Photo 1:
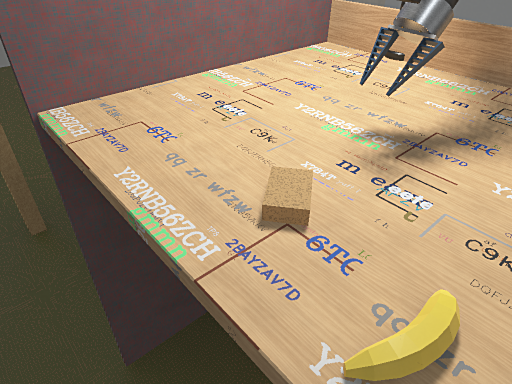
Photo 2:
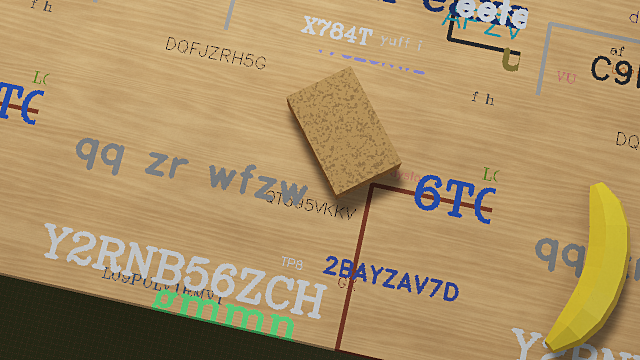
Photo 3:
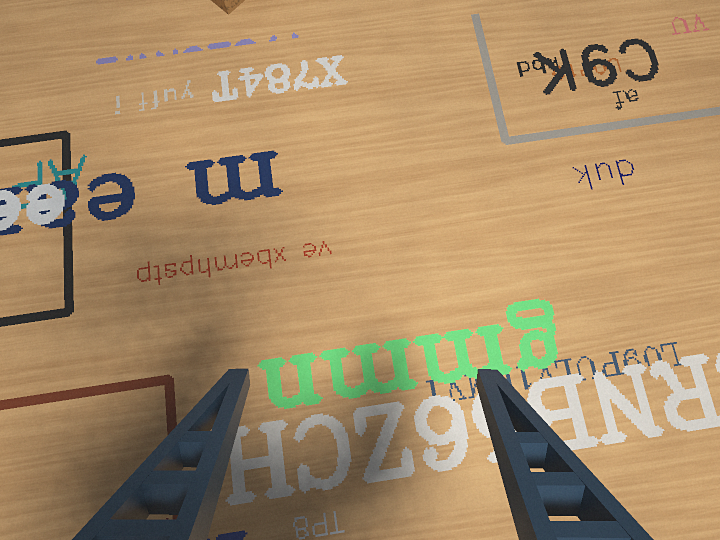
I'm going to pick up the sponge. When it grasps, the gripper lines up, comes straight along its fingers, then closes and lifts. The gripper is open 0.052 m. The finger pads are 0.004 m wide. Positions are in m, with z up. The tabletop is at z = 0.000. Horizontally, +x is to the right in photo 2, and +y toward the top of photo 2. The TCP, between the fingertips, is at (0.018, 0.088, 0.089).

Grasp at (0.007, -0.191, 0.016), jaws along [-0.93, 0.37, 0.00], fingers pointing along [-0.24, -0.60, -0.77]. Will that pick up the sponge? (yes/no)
no
